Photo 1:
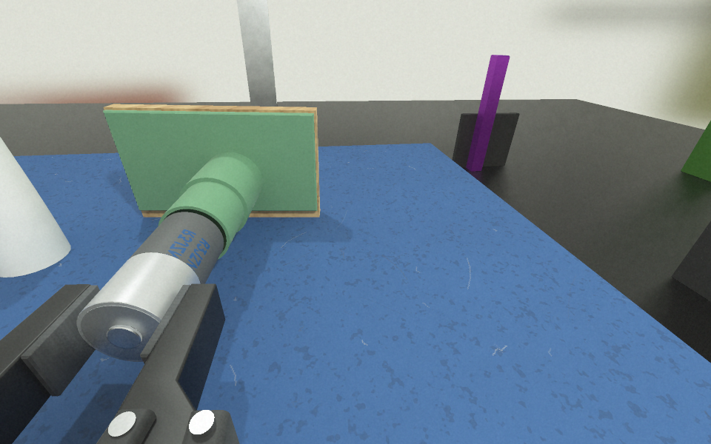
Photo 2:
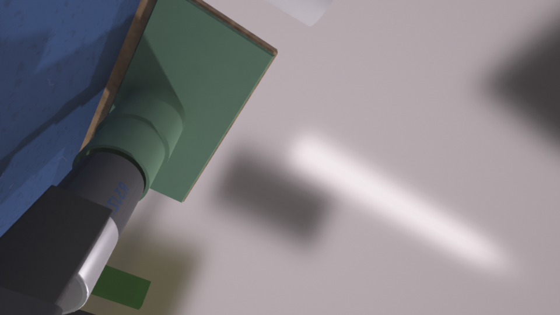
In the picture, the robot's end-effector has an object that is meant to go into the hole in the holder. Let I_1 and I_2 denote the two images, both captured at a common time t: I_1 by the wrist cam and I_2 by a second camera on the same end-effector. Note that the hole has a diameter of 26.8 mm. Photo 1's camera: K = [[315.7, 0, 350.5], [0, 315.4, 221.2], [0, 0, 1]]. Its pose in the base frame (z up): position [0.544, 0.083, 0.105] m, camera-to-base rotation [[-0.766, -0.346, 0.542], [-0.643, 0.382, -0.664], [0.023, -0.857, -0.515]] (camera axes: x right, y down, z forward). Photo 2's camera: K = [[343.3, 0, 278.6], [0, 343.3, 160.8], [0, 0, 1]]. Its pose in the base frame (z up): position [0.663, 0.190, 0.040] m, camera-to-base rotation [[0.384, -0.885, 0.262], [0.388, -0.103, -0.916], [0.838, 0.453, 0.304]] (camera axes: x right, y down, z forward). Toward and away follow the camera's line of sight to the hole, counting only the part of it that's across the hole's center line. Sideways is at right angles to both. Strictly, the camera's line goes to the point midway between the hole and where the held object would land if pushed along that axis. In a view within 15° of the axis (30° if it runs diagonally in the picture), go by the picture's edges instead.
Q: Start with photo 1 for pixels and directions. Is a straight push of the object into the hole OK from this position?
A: Yes. It's lined up and straight, so slide it straight in.
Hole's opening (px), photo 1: [194, 236]
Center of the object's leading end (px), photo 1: [192, 238]
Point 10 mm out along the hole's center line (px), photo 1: [184, 249]
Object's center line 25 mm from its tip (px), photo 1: [165, 277]
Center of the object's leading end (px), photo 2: [110, 180]
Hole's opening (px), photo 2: [111, 177]
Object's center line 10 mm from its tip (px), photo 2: [99, 195]
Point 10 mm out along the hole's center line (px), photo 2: [100, 192]
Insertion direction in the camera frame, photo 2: [-0.03, -0.52, 0.85]
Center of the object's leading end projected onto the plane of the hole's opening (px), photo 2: [112, 177]
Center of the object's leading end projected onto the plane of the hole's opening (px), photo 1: [194, 235]
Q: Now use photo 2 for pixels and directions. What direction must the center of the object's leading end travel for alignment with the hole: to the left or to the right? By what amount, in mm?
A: 0 mm
